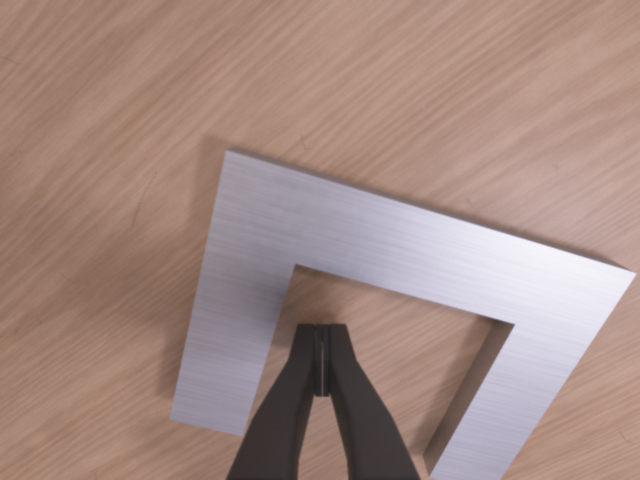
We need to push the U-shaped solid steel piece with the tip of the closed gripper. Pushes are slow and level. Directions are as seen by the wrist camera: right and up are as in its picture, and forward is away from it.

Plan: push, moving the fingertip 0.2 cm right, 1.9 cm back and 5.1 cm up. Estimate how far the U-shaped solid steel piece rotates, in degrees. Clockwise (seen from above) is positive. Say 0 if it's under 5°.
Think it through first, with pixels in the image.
The push goes from (321, 341) to (327, 203).
In the image, it goes mostly up.
The center of mass is at (391, 320).
The push's line passes left of the center of mass.
Pushing up, left of the center of mass, turns it clockwise.
Answer: 12
